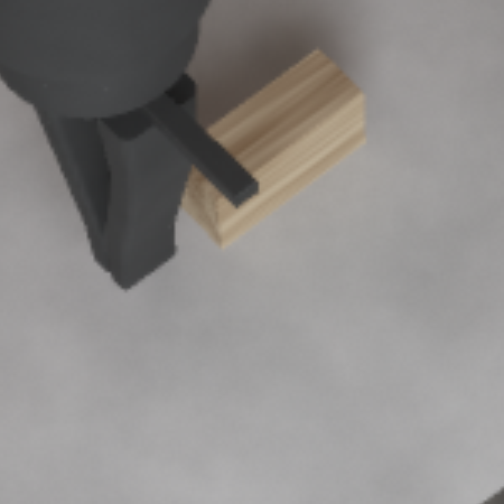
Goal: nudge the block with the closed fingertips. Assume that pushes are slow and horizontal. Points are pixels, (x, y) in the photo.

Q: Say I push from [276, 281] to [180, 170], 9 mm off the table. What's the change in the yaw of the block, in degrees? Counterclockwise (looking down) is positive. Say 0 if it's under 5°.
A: -54
